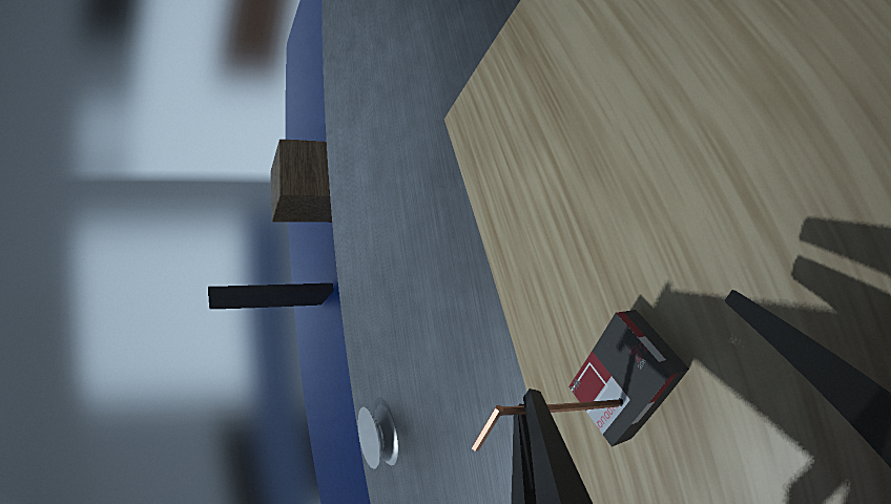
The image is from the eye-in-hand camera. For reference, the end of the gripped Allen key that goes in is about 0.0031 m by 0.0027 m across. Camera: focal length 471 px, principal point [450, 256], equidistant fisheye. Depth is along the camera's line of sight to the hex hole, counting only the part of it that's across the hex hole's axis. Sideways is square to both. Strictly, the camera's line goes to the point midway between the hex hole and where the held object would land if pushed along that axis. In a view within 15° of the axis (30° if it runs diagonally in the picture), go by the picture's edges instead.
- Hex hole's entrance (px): [620, 402]
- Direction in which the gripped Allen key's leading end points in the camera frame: [0.89, 0.13, 0.43]
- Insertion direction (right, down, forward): [0.88, -0.01, 0.48]
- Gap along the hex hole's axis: 2 mm
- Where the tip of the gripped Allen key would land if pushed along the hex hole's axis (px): [622, 401]
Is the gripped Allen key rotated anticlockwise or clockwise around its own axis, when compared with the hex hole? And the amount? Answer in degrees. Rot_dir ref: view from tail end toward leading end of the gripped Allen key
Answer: Unclear from this view: probably between 21.0° clockwise and 23.0° anticlockwise. I'd look again from closer, or from another side.
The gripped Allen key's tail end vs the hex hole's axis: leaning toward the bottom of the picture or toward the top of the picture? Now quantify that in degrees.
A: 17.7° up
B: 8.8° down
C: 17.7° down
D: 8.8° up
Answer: D
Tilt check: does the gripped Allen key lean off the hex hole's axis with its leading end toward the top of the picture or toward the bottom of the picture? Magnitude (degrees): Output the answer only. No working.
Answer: 8.8° down
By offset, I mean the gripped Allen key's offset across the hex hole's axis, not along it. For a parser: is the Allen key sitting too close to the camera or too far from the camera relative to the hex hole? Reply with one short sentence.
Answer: It is too close to the camera.
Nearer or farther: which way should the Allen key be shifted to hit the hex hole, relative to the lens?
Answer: Farther
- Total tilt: 8.8°
